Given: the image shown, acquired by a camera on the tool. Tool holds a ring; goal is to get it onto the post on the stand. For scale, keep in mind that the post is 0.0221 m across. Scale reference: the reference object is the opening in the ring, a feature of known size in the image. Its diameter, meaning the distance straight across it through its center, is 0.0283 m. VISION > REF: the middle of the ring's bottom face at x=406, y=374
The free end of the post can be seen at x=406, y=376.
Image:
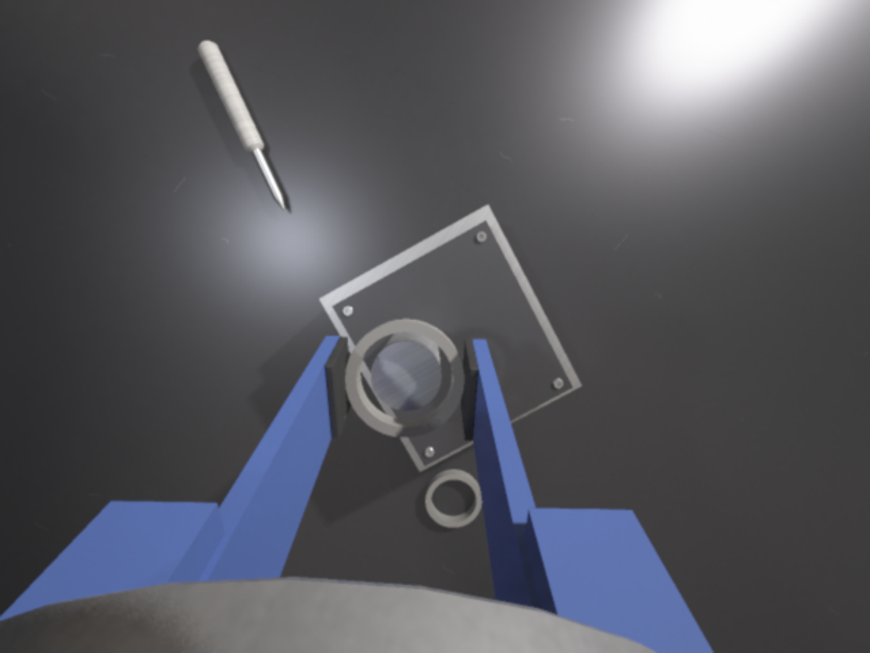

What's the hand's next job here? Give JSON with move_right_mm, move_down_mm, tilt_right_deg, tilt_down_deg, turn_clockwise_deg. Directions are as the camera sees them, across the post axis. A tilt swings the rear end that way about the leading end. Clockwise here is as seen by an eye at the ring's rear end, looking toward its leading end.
{"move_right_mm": -0.1, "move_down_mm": 0.7, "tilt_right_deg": 0, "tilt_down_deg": 0, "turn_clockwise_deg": 0}
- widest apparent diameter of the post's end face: 71 px
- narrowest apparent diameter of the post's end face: 69 px
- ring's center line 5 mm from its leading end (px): x=405, y=378
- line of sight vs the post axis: 14.1°
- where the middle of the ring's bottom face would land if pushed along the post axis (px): x=406, y=374
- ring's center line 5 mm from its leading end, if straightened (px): x=405, y=378
